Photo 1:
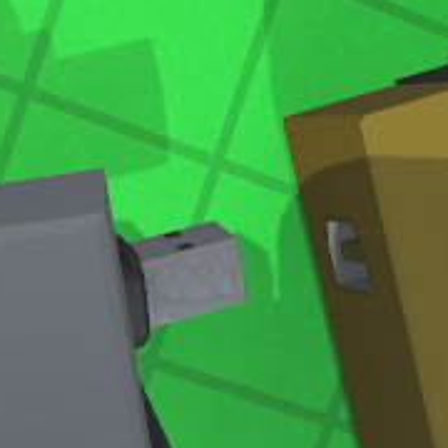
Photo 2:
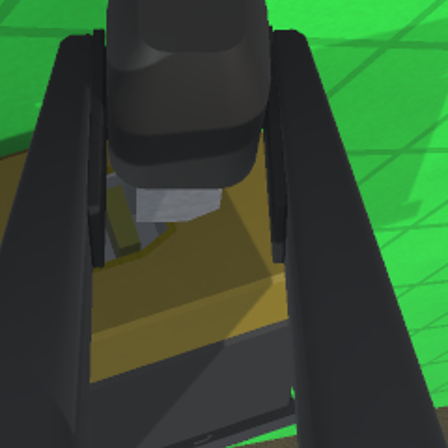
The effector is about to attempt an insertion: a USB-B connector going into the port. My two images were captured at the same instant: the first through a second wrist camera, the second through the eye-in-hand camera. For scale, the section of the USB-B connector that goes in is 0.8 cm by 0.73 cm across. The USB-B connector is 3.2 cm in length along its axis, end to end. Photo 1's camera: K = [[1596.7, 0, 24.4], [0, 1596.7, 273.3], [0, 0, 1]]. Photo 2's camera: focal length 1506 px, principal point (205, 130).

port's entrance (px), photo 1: (347, 255)
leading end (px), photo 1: (229, 258)
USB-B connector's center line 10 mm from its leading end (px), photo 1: (145, 280)
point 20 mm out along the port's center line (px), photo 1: (190, 305)
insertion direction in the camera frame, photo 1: [0.93, -0.28, 0.22]
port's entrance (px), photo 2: (119, 213)
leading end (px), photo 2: (177, 180)
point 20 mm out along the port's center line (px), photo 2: (110, 134)
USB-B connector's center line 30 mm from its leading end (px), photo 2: (190, 19)
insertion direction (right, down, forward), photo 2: [-0.01, 0.40, 0.92]
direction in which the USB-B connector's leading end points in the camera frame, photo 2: [-0.05, 0.41, 0.91]
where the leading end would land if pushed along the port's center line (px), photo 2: (178, 239)
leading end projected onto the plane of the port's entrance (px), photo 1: (355, 218)

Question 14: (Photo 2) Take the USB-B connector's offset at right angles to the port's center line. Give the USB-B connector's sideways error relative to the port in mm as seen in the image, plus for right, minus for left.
+6 mm

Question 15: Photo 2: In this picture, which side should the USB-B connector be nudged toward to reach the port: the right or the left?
It should be nudged toward the left.

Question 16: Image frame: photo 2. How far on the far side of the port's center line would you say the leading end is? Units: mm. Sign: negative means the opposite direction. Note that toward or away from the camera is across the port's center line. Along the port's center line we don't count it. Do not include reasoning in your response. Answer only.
-3

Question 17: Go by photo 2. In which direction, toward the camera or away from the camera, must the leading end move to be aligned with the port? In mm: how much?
away, 3 mm

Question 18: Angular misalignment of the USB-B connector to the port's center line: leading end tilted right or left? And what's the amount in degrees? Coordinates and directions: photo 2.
left, 2.2°

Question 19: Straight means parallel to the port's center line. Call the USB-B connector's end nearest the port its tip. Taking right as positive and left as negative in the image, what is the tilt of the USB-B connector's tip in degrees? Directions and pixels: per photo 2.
-2.2°

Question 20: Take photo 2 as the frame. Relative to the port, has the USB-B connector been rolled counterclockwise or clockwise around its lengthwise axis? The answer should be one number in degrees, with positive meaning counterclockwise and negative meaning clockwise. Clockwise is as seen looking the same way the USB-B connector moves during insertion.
-17.2
